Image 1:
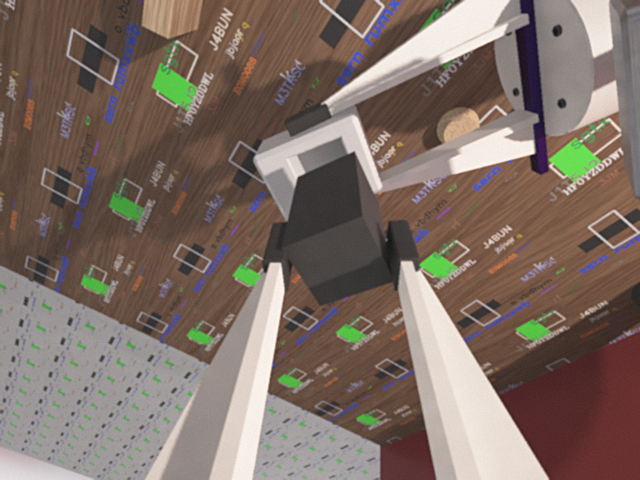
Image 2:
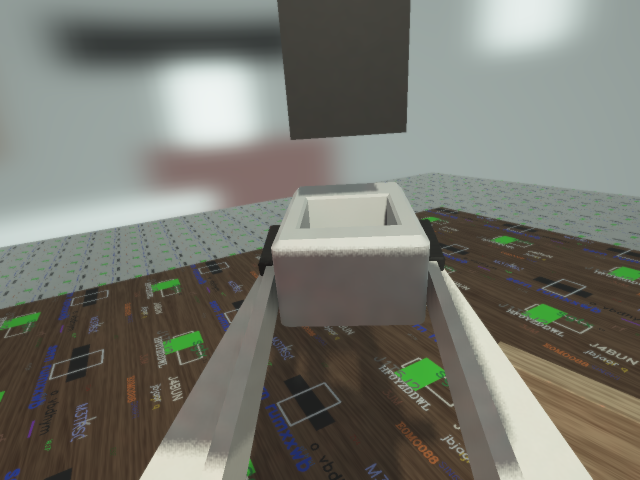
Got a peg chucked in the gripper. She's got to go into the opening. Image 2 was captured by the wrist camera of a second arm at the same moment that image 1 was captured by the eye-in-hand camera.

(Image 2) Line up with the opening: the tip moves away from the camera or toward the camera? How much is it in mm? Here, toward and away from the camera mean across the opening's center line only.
Away, 8 mm
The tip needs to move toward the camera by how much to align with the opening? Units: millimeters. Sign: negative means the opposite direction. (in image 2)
-8
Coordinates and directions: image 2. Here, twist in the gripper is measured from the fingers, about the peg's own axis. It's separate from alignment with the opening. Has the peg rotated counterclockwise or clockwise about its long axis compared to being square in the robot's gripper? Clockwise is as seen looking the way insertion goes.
Counterclockwise
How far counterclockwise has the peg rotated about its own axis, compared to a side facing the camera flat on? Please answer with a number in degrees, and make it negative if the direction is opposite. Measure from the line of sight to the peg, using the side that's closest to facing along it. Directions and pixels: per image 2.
3
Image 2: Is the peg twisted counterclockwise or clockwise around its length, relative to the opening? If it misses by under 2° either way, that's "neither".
Counterclockwise
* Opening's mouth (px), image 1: [324, 173]
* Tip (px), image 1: [338, 190]
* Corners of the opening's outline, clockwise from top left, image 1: [287, 159], [340, 137], [360, 187], [310, 205]
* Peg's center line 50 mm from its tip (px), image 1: [339, 255]
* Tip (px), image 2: [344, 128]
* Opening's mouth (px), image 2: [347, 209]
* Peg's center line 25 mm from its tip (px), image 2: [341, 23]
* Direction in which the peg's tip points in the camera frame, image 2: [0.07, 0.91, 0.41]
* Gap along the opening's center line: 26 mm
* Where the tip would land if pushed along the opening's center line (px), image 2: [348, 217]
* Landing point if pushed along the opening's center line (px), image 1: [338, 168]
